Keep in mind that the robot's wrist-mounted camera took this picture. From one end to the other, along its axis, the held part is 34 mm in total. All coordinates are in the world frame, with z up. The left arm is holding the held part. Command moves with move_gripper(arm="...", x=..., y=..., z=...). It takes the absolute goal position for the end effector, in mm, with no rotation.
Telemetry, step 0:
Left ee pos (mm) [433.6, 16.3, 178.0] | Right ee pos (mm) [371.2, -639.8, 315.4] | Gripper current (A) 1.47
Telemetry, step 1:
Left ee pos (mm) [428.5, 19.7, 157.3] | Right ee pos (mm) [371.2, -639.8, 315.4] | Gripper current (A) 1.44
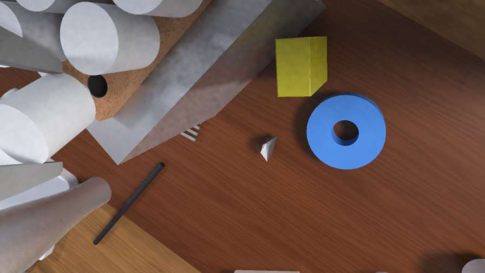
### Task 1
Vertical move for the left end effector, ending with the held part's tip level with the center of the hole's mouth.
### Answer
move_gripper(arm="left", x=428.5, y=19.7, z=146.0)
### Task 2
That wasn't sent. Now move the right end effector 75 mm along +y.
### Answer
move_gripper(arm="right", x=371.2, y=-564.8, z=315.4)
